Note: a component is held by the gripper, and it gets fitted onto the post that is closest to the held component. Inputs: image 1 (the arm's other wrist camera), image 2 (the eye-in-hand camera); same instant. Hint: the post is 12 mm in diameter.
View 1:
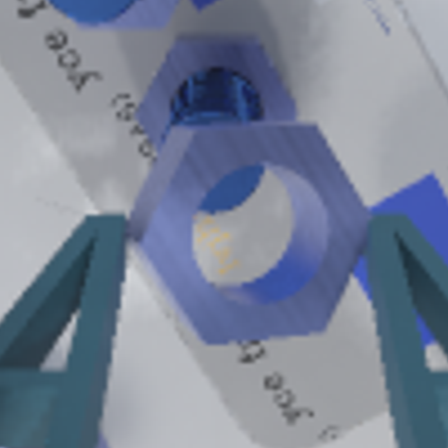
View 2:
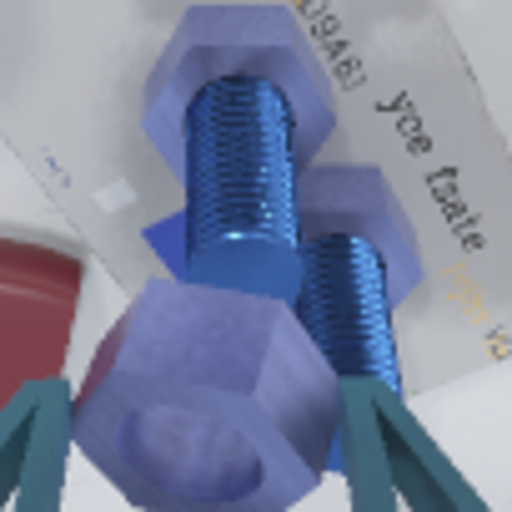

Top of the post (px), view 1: (210, 164)
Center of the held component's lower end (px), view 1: (231, 221)
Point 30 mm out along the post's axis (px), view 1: (201, 247)
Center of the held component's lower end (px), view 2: (221, 363)
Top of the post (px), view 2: (244, 283)
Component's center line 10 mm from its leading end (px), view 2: (189, 455)
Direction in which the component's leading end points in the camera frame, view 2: [0.27, -0.76, 0.58]
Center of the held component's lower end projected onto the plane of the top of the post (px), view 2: (219, 263)
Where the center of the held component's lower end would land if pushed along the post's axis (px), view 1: (232, 185)

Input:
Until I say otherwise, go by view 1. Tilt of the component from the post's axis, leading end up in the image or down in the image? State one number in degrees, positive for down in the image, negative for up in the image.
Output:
9.0

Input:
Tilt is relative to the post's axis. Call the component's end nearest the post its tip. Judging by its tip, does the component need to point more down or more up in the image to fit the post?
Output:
up

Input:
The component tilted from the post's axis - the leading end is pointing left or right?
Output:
Left

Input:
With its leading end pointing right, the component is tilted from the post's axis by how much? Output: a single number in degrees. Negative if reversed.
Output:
-15.5

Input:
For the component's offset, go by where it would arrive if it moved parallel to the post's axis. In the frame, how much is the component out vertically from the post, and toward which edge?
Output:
2 mm, toward the bottom edge

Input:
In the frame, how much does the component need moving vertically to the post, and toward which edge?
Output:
2 mm, toward the top edge

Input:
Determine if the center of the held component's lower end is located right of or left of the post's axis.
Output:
Right

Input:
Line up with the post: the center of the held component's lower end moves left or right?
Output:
Left
